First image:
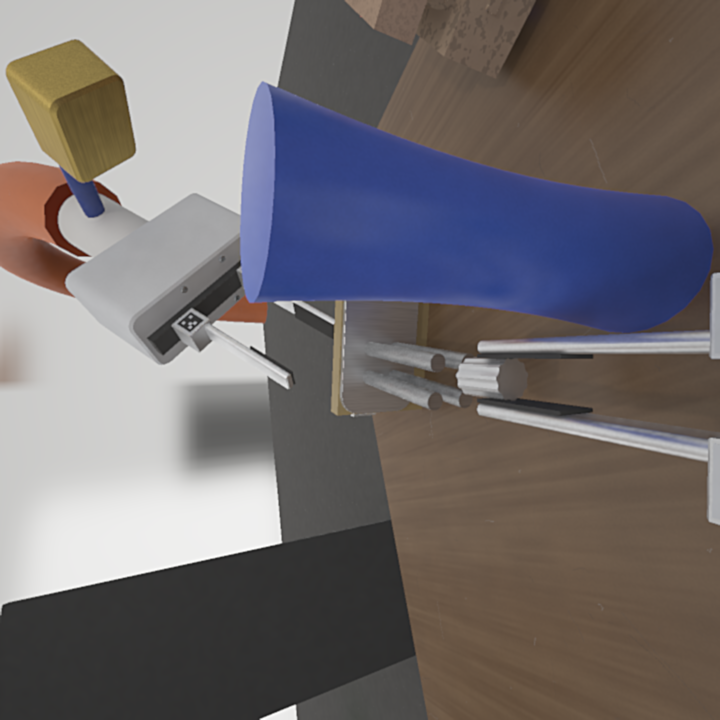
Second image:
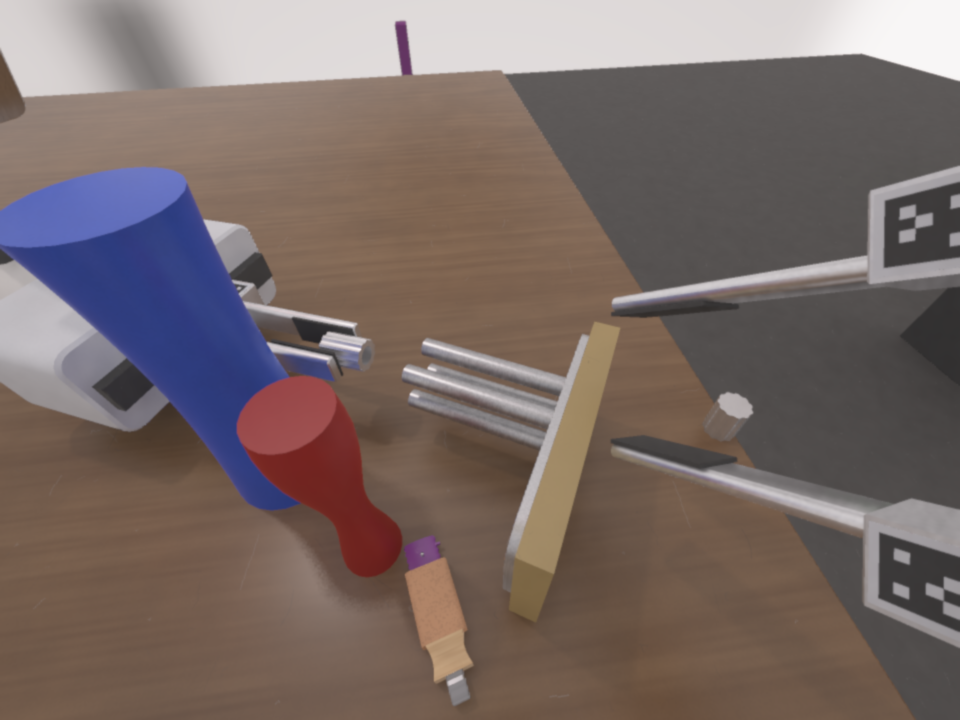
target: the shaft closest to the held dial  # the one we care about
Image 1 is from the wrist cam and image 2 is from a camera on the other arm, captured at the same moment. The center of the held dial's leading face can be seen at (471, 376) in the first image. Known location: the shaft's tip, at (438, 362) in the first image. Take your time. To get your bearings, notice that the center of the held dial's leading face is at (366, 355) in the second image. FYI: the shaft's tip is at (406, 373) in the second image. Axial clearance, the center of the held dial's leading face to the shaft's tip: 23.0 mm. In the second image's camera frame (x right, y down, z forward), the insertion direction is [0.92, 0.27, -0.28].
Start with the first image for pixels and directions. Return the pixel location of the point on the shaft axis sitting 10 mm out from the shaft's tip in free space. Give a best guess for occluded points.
(452, 365)
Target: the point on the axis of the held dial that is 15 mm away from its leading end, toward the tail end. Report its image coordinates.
(500, 378)
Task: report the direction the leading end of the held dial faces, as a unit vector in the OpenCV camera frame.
[-0.43, -0.01, 0.90]
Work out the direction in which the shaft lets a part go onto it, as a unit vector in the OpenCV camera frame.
[-0.42, -0.12, 0.90]
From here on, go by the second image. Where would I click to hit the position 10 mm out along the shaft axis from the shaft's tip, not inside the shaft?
(387, 367)
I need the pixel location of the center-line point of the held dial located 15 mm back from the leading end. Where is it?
(338, 349)
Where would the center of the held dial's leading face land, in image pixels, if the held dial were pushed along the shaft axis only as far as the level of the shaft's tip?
(409, 368)
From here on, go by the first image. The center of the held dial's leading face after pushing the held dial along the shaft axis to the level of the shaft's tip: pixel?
(437, 368)
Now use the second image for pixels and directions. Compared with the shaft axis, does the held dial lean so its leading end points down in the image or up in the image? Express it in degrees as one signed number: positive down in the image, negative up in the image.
-5
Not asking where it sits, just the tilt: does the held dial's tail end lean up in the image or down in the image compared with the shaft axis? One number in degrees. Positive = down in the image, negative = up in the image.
5
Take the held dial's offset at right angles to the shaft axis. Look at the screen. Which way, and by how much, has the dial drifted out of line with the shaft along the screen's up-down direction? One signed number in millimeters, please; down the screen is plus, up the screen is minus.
-2.2 mm
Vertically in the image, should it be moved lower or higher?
Lower
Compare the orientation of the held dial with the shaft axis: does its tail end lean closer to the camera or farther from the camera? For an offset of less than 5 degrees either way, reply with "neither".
neither
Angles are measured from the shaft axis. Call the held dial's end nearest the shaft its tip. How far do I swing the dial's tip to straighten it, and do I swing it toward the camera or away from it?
3°, toward the camera
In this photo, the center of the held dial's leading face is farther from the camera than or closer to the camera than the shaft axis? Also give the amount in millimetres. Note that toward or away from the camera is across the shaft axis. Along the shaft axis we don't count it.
1.1 mm farther
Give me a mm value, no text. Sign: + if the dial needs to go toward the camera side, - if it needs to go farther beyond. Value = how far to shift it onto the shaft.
1.1
